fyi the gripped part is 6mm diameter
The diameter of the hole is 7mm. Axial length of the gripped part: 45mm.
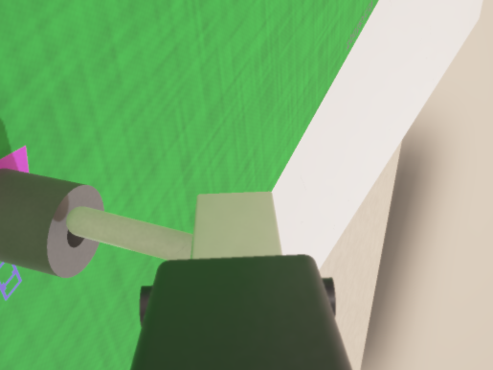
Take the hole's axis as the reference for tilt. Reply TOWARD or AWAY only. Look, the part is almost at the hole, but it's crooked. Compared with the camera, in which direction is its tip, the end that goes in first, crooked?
TOWARD
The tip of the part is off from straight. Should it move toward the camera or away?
away
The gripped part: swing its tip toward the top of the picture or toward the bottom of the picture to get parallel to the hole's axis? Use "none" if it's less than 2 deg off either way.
none
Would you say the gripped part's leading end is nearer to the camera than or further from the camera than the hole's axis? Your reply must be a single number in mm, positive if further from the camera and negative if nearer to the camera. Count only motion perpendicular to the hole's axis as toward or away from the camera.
-6
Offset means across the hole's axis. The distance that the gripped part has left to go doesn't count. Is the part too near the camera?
Yes
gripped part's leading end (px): [69, 218]
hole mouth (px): [77, 231]
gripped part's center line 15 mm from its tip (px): [133, 234]
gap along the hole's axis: 1 mm
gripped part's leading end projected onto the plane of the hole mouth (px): [63, 216]
